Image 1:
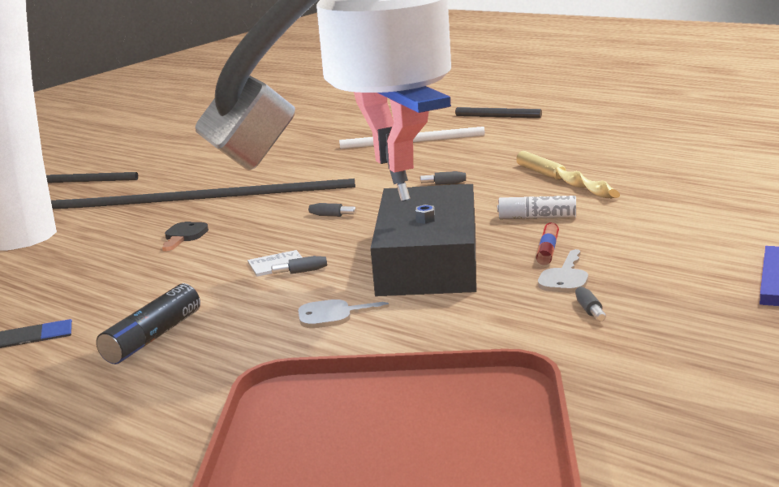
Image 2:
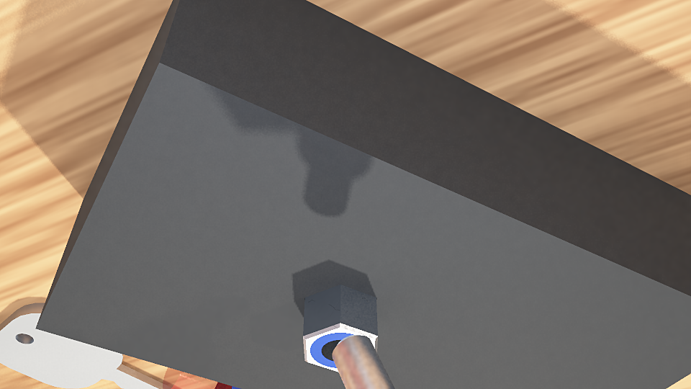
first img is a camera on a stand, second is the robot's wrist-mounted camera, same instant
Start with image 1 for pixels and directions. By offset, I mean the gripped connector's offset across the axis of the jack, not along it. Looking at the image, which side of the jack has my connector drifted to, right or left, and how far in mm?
Left, 10.7 mm
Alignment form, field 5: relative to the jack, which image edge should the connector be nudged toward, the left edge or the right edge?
Right edge
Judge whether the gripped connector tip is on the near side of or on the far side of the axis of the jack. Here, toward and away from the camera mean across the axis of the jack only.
Near side
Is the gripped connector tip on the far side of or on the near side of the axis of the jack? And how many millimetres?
Near side, 3.7 mm
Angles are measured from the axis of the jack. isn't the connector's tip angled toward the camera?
yes
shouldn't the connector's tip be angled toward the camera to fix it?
no
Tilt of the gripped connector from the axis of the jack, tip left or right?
Right
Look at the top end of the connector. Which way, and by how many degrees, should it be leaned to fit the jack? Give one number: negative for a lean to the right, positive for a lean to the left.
-11°
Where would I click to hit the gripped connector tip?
(405, 200)
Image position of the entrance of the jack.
(424, 208)
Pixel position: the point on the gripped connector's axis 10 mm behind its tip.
(401, 184)
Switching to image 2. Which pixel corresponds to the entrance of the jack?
(340, 350)
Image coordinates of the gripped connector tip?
(349, 344)
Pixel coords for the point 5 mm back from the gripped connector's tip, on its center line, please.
(363, 374)
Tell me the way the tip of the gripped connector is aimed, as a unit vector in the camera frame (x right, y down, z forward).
[-0.35, -0.61, 0.71]
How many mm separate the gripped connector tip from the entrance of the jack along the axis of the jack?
6.8 mm
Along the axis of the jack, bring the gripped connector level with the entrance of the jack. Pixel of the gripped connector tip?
(349, 303)
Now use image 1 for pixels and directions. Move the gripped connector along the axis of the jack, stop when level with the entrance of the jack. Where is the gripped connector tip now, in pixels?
(406, 211)
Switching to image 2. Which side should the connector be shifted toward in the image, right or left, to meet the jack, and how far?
Left, 1.3 mm
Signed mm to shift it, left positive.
1.3 mm
